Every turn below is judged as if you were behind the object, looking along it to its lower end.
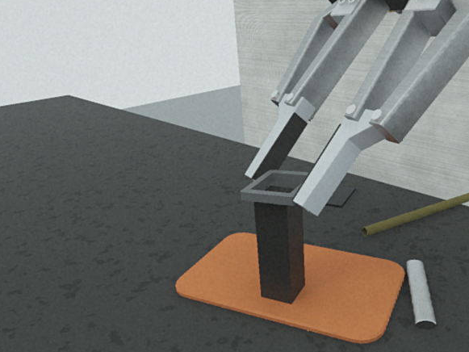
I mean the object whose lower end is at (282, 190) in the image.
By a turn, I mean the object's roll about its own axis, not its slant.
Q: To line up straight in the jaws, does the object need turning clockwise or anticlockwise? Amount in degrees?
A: 30° clockwise
